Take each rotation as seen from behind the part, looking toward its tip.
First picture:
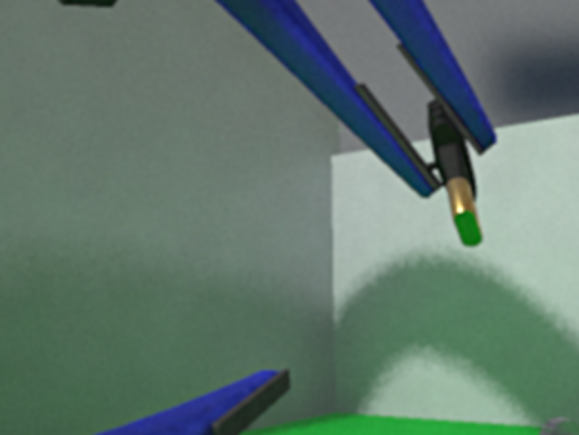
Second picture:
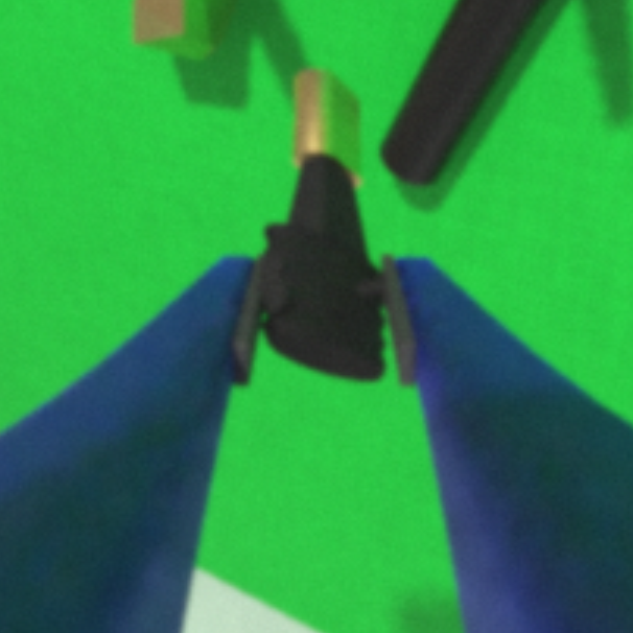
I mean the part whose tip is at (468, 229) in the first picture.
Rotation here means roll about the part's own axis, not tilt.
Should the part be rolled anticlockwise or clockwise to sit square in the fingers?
clockwise

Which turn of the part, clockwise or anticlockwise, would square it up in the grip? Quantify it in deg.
25.7 degrees clockwise

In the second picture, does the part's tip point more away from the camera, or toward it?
away
